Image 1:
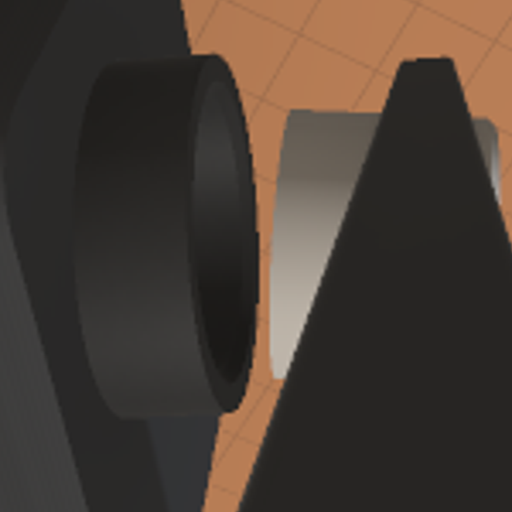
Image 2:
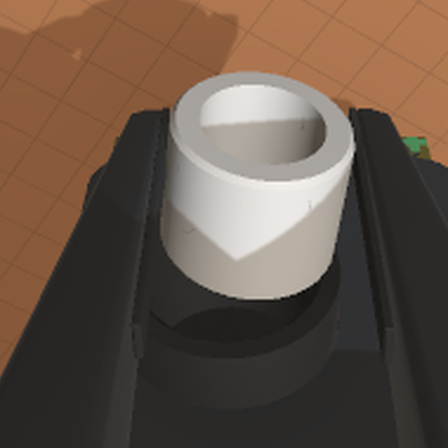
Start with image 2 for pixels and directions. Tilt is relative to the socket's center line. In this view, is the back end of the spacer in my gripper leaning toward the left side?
No
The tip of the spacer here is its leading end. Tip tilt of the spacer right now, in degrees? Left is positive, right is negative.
+7°
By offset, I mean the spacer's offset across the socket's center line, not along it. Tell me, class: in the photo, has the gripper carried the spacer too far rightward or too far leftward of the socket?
It has carried it too far rightward.
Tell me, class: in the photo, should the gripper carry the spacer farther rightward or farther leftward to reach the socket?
It should carry it farther leftward.
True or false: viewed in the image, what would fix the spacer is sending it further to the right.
False
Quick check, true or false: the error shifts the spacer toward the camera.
False
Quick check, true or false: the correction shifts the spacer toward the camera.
True
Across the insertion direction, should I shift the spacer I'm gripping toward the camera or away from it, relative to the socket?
I should shift it toward the camera.
